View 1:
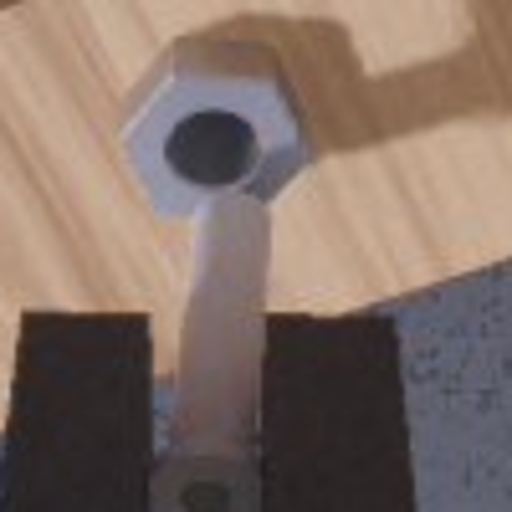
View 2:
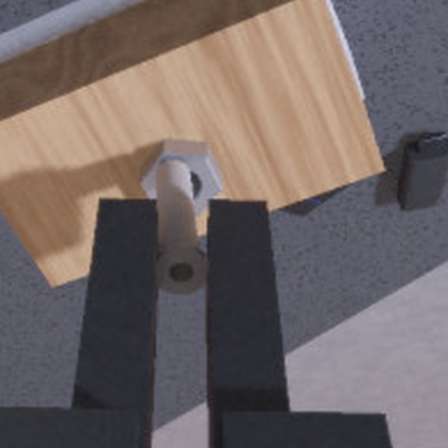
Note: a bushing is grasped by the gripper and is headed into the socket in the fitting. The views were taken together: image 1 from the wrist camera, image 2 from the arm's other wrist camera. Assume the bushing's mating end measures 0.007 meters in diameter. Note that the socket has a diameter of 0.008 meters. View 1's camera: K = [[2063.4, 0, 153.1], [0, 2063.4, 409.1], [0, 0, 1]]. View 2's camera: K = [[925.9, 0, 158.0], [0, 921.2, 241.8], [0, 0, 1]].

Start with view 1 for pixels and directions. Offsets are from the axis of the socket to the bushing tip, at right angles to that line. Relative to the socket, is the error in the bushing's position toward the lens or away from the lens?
Away from the lens

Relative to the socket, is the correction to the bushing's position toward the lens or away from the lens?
Toward the lens

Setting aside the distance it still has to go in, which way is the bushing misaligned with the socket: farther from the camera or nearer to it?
Farther

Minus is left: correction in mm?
-2 mm

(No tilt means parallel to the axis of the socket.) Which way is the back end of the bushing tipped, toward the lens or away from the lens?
Away from the lens

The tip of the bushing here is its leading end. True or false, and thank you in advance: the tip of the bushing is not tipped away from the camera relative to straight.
True

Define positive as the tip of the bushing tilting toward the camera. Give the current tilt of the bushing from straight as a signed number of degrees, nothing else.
3

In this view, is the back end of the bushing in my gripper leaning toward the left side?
Yes

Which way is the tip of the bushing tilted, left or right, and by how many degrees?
Right, 3 degrees

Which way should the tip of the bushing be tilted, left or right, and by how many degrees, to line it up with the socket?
Left, 3 degrees
